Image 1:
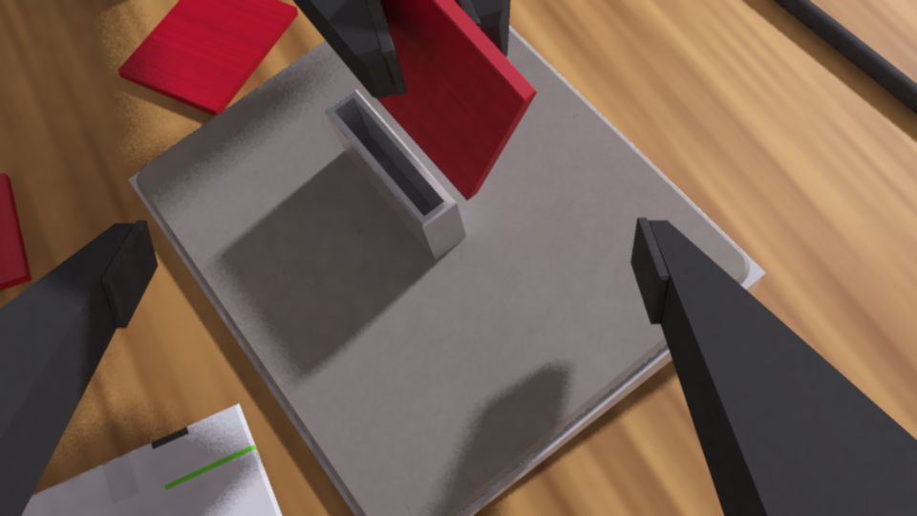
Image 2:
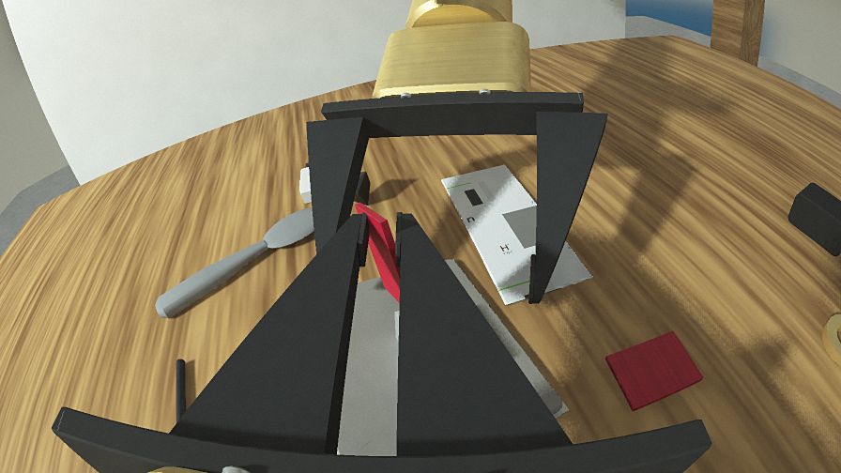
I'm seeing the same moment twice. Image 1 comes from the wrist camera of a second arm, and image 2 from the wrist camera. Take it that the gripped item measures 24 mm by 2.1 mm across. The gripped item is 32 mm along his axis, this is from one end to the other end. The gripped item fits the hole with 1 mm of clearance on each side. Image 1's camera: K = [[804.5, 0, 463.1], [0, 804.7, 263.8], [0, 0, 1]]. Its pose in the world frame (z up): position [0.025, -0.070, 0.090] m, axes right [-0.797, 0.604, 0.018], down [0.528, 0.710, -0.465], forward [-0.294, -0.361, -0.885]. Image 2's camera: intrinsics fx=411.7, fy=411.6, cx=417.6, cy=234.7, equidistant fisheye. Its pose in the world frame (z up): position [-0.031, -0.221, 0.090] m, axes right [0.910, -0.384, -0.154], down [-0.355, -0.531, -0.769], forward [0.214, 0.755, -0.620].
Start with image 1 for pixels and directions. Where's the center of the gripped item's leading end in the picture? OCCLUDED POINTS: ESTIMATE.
[418, 137]

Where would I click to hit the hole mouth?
[387, 154]

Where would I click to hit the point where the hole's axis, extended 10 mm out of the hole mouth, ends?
[374, 122]

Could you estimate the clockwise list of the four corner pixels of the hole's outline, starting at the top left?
[334, 111], [353, 97], [444, 201], [424, 216]

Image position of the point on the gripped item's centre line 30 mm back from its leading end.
[456, 27]

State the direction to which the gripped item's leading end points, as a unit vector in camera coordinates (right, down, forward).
[-0.19, 0.27, 0.94]

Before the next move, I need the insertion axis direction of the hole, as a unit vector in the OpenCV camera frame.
[0.12, 0.37, 0.92]

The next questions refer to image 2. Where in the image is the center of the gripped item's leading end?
[400, 300]

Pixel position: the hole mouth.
[419, 336]

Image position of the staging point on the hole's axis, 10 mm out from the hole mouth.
[419, 316]

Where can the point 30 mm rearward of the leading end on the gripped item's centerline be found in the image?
[371, 217]

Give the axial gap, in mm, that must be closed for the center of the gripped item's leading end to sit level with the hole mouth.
11.3 mm

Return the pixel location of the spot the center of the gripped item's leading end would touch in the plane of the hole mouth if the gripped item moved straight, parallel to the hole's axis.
[401, 324]

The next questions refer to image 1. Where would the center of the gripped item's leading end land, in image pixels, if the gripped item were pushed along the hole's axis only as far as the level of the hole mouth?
[430, 173]

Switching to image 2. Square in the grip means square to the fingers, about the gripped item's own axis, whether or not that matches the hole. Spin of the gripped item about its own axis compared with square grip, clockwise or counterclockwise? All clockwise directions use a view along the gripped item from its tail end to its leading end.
counterclockwise

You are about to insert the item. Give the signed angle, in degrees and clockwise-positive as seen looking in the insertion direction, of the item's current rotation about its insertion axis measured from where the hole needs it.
-5°

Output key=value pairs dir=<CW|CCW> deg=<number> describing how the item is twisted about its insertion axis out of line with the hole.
dir=CCW deg=5

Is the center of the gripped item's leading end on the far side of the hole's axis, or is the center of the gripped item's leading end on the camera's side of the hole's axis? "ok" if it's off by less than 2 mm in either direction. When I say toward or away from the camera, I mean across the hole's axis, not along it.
far side

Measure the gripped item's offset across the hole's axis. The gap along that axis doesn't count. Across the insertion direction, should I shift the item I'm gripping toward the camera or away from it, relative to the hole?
I should shift it toward the camera.

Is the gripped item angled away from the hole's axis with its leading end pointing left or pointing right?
right

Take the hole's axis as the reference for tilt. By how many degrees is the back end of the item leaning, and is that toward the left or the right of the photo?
16°, toward the left.

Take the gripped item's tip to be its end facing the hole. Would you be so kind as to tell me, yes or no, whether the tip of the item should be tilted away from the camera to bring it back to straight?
Yes

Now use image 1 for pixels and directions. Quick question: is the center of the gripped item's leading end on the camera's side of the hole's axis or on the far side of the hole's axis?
camera's side

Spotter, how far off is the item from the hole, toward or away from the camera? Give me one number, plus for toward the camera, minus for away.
+6.1 mm
